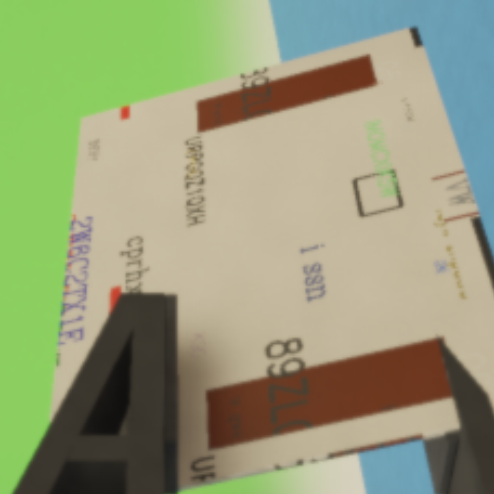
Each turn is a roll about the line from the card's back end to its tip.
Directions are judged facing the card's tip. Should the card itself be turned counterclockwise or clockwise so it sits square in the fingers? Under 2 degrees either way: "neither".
Counterclockwise
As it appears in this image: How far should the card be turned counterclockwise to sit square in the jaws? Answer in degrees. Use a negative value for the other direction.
-17
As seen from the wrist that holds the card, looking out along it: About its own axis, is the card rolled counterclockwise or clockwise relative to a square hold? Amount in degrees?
Counterclockwise, 17 degrees
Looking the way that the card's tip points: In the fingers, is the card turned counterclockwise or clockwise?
Counterclockwise
